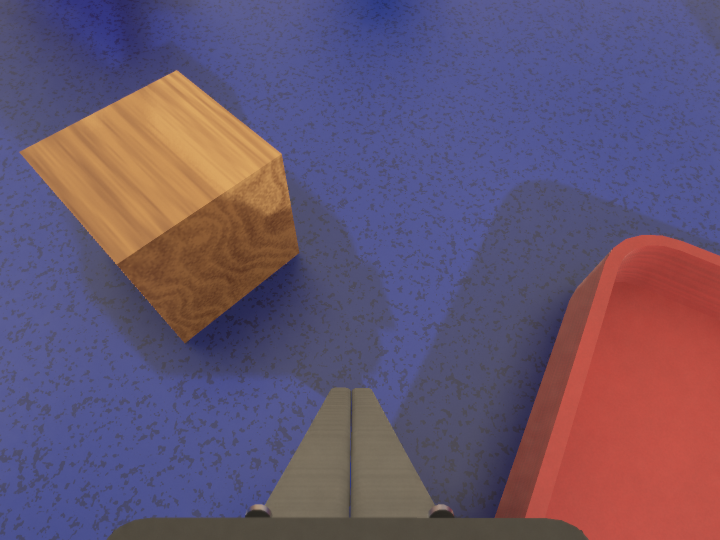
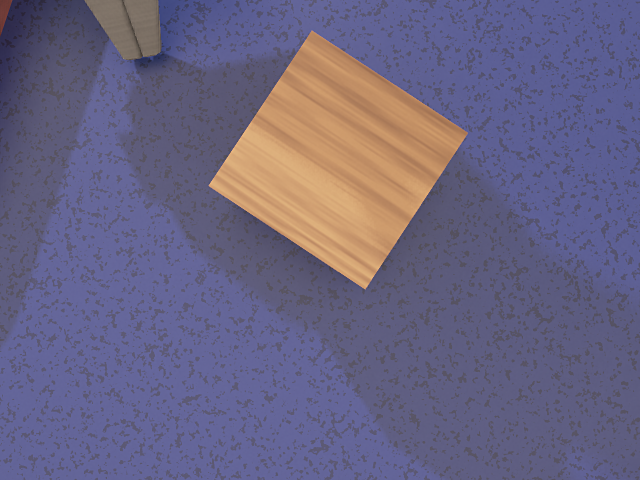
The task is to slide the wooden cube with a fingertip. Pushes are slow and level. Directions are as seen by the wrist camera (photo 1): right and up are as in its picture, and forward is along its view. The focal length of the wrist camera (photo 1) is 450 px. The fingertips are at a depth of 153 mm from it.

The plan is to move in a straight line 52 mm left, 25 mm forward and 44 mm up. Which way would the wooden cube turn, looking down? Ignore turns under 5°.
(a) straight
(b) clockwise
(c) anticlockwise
a

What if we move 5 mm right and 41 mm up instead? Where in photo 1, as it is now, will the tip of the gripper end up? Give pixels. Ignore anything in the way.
(366, 276)

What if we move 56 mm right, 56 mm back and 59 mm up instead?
(605, 197)
